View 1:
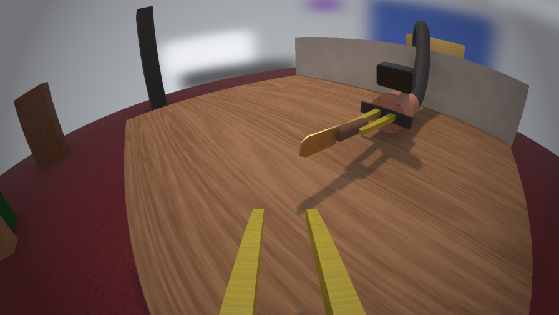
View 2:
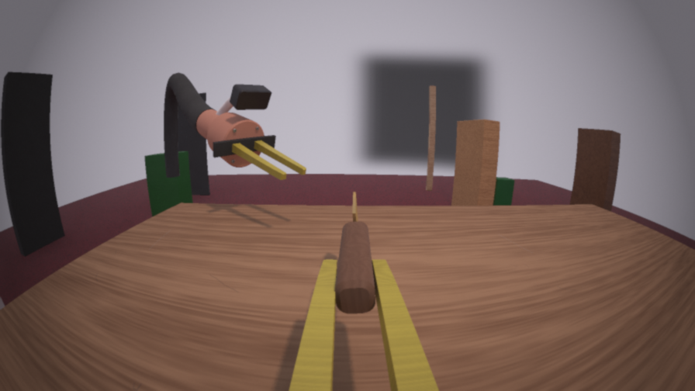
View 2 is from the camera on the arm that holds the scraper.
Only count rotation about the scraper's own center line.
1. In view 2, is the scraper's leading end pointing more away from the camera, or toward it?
away
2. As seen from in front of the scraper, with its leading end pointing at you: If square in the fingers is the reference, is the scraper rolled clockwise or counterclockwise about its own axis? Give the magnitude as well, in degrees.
clockwise, 6°
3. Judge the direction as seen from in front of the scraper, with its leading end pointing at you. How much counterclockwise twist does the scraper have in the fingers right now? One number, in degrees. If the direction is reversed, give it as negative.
-6
